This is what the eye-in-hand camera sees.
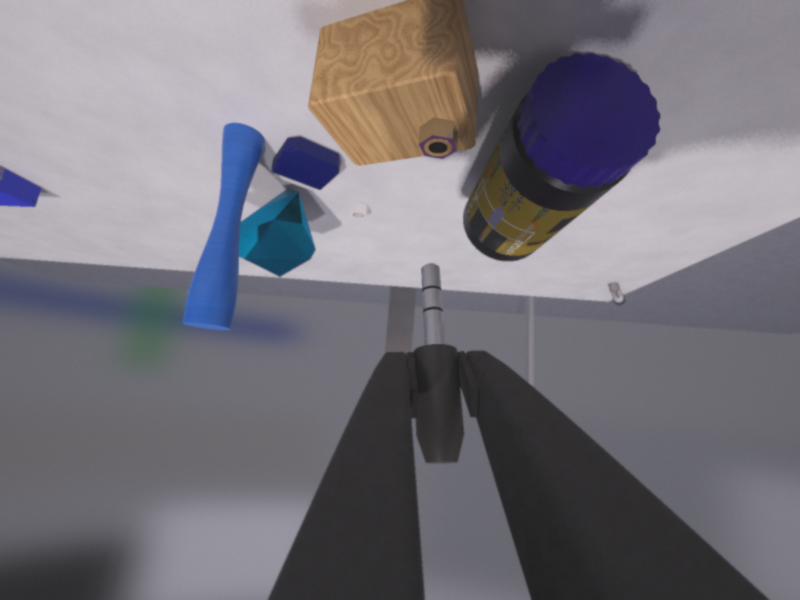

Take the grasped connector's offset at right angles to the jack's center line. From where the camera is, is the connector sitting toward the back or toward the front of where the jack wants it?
back

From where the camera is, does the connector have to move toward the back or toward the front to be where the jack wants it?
front

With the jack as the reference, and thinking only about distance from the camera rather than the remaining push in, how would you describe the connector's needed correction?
Closer to the camera

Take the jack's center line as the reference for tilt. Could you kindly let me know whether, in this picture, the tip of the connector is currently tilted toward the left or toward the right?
The tip is tilted toward the left.

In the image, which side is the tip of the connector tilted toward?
Left

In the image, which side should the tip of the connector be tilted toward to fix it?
Right

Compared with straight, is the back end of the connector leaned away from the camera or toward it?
Toward the camera
